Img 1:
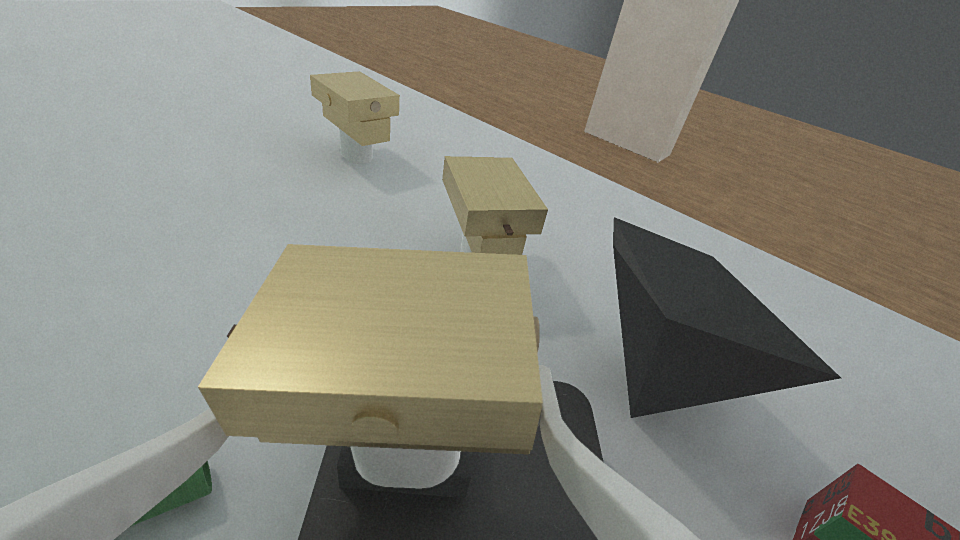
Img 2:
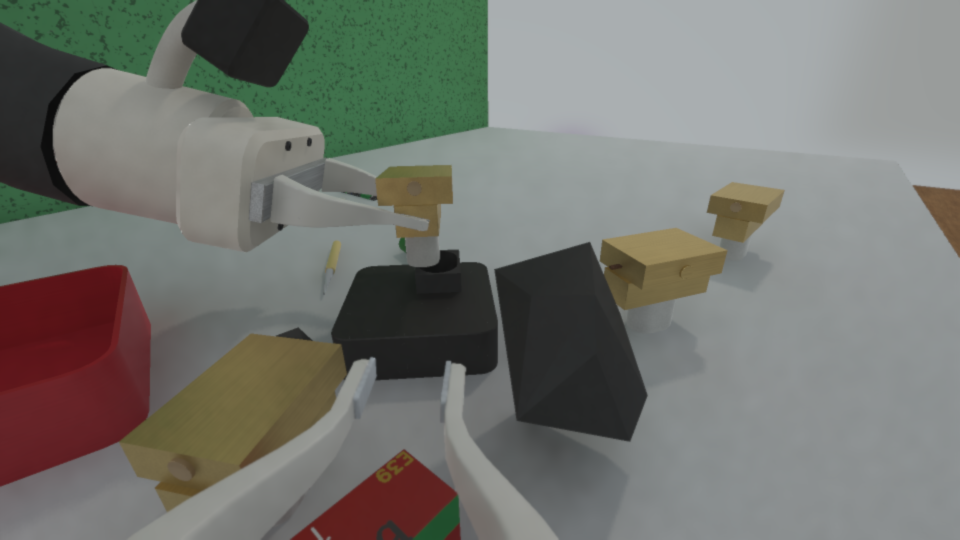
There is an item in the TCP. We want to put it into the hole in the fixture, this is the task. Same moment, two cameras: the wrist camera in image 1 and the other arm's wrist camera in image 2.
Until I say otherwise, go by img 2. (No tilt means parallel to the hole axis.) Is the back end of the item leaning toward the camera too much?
No
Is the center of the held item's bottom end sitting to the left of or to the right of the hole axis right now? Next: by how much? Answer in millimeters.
Left, 8.7 mm
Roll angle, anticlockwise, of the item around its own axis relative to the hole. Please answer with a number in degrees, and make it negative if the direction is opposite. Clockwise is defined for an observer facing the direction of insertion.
0
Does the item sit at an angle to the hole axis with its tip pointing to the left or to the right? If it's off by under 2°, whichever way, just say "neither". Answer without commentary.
neither
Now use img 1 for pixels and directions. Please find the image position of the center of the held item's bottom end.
x=408, y=452
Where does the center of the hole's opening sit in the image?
x=411, y=425
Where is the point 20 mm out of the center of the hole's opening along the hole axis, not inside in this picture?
x=415, y=382
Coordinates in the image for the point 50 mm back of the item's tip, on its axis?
x=393, y=319
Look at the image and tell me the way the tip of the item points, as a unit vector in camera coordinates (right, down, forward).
[-0.04, 0.78, 0.62]
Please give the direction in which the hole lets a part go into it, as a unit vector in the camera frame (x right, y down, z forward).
[-0.14, 0.78, 0.61]
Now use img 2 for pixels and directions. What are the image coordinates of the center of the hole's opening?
x=438, y=261
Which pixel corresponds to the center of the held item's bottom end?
x=423, y=259
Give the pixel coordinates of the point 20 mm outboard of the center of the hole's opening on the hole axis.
x=436, y=230
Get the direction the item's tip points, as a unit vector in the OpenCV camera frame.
[0.02, 0.94, 0.34]
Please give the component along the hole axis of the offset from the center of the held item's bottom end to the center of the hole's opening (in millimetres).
1.5 mm
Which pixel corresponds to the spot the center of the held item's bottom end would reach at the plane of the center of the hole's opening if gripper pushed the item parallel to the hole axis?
x=423, y=262
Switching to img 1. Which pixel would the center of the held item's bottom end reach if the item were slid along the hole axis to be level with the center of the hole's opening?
x=407, y=455
